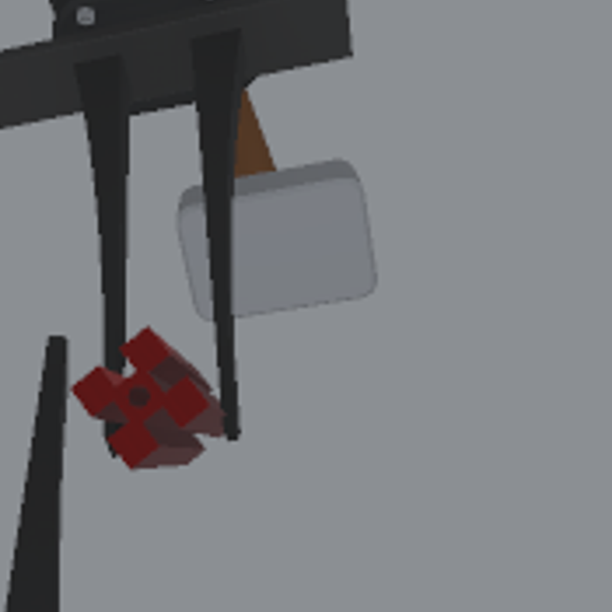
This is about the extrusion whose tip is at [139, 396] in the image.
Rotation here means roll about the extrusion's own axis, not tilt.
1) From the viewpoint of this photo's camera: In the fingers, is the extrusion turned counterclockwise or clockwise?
Counterclockwise

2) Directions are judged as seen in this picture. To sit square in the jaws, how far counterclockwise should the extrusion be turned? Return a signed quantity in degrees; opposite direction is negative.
-30

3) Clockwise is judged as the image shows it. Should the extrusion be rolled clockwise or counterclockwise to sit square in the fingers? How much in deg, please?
Clockwise, 30°

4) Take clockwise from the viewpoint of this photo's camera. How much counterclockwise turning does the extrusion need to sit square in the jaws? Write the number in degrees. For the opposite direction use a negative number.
-30
